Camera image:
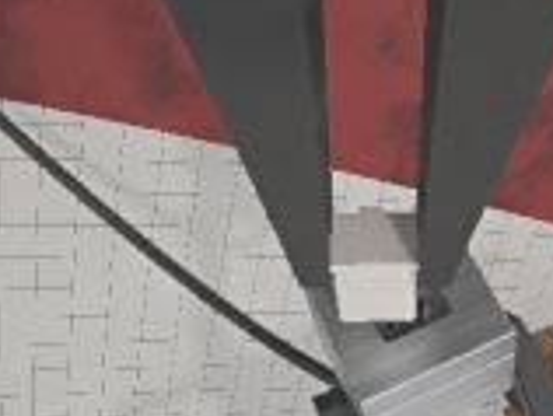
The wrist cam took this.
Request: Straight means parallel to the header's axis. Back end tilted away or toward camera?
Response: away
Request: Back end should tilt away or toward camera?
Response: toward
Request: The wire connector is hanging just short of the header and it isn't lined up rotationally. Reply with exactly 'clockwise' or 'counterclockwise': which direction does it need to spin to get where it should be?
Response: counterclockwise
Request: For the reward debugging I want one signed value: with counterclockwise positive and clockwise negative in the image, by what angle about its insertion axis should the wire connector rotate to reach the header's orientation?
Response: 25°
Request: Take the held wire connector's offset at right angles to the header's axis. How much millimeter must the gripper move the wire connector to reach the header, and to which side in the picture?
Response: 4.0 mm to the right
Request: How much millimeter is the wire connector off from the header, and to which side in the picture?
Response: 4.0 mm to the left
